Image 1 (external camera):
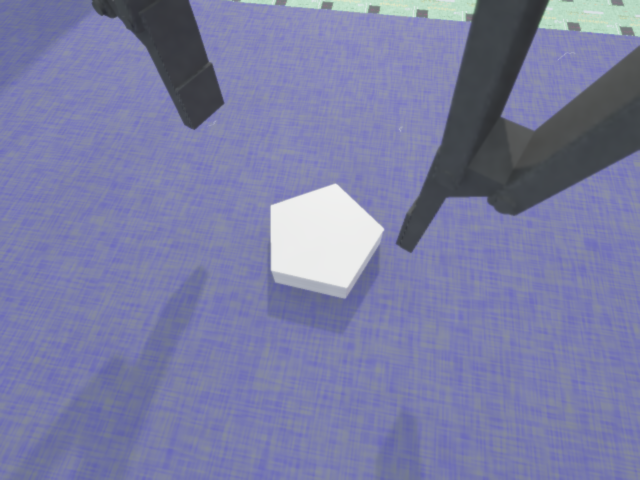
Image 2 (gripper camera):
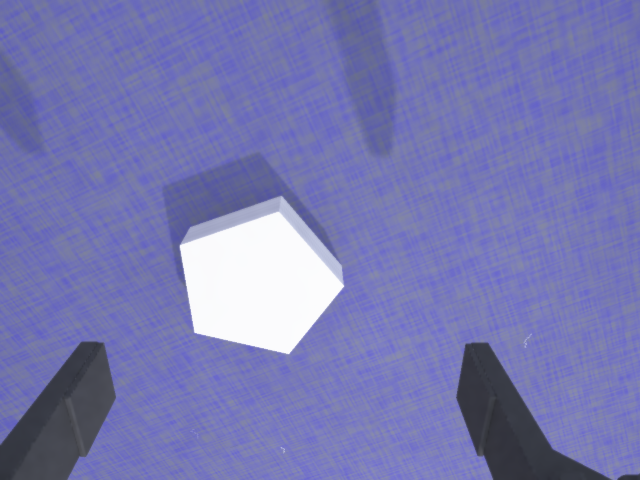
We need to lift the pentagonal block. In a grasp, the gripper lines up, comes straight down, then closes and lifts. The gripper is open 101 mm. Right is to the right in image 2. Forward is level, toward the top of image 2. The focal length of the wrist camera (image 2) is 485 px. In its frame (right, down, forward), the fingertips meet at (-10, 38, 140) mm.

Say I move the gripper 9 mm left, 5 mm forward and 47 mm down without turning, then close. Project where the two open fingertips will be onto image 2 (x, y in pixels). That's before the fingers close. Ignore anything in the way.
(132, 274) and (404, 275)

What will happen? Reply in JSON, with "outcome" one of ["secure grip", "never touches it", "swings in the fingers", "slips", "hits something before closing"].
{"outcome": "secure grip"}
